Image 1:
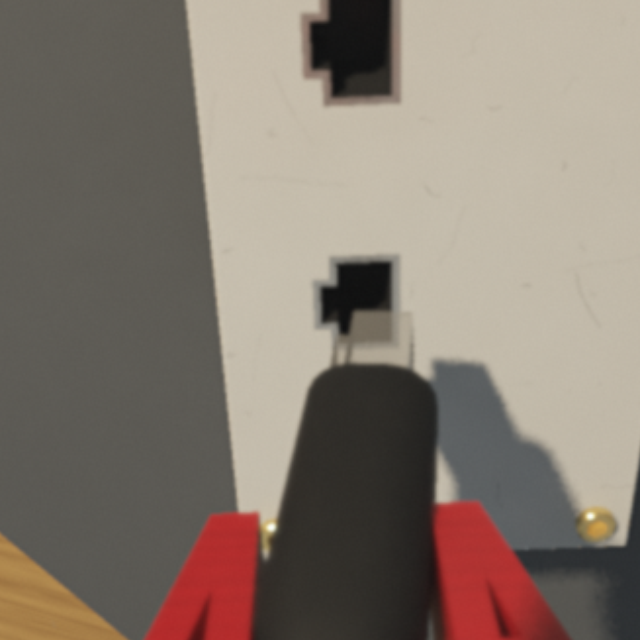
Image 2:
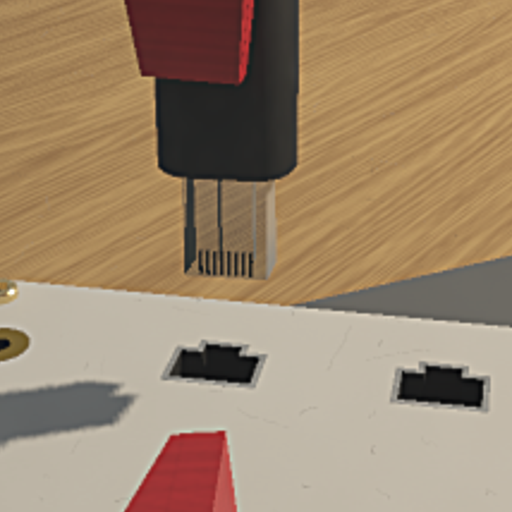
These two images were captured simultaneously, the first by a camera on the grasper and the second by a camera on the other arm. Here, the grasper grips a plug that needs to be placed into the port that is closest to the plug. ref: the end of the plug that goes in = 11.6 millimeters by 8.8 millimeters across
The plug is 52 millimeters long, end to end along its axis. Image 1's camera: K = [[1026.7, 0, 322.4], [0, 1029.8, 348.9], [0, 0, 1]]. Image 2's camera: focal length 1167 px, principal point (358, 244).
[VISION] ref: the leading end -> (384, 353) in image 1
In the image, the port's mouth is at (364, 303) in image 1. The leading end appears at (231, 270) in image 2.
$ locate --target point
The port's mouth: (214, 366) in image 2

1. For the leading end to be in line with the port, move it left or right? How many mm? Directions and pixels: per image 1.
left, 1.7 mm
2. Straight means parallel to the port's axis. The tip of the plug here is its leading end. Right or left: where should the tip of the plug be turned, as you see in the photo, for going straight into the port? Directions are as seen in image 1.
left
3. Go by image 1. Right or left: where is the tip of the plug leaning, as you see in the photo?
right
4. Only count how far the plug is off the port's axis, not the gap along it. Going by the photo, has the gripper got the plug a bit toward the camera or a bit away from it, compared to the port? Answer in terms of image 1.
A bit toward the camera, 3.1 mm.
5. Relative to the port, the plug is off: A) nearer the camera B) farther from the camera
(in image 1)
A
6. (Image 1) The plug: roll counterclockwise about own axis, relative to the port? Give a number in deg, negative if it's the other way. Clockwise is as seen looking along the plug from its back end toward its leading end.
1
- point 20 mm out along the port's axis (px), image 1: (373, 388)
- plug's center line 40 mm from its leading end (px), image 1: (346, 620)
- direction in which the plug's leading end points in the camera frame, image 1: [0.13, -0.55, 0.82]
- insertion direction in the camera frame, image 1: [-0.02, -0.53, 0.85]
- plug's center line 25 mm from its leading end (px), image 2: (227, 95)
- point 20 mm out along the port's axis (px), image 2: (210, 248)
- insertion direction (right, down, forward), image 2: [-0.03, 0.88, 0.47]
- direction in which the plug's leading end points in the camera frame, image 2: [-0.02, 0.94, 0.33]
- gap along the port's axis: 17.6 mm
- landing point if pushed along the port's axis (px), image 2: (234, 374)
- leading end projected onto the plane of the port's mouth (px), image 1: (375, 280)
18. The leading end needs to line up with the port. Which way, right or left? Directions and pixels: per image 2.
left
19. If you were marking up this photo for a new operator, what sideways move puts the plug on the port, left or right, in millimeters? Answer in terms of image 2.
Left, 2.8 mm
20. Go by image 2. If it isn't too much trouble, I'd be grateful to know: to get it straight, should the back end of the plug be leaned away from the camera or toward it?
Toward
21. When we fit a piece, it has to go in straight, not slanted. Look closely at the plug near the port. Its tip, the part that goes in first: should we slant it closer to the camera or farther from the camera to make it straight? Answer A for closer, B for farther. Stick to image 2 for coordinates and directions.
B
